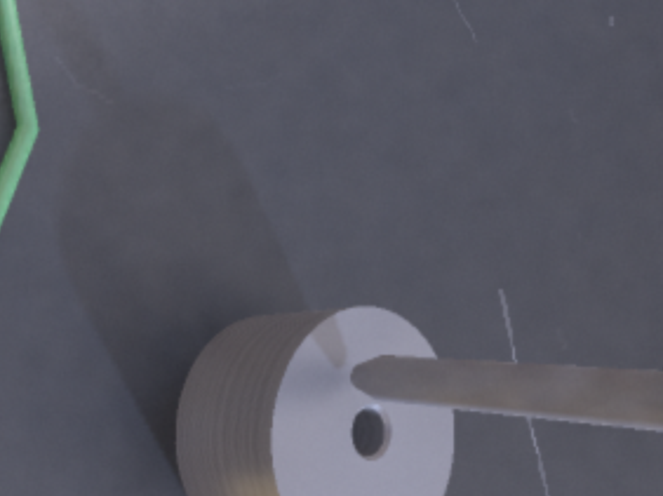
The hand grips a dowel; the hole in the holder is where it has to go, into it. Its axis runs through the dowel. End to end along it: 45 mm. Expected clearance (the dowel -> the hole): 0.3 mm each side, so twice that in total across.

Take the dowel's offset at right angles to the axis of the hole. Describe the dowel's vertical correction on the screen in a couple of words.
Move it down

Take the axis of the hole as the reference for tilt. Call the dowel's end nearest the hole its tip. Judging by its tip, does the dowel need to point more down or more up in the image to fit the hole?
down

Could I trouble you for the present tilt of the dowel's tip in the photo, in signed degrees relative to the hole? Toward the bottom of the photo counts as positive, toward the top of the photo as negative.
-5.0°

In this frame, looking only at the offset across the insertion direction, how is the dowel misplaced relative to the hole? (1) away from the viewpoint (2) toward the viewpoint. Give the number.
2

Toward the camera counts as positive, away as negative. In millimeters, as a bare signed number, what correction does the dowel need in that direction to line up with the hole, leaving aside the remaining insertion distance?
-4

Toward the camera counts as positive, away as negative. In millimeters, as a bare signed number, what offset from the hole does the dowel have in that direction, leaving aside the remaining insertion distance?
4

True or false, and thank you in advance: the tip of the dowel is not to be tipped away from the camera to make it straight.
True

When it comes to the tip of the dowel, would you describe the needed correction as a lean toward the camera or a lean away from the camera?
Toward

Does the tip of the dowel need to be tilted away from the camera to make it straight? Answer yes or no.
no
